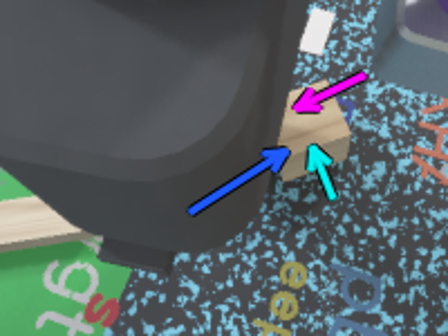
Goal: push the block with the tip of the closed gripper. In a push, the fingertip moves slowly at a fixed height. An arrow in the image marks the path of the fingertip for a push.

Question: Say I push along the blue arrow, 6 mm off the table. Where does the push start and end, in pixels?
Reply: From (191, 211) to (284, 151)

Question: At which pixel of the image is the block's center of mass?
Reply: (305, 131)

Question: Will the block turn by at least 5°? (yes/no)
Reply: no
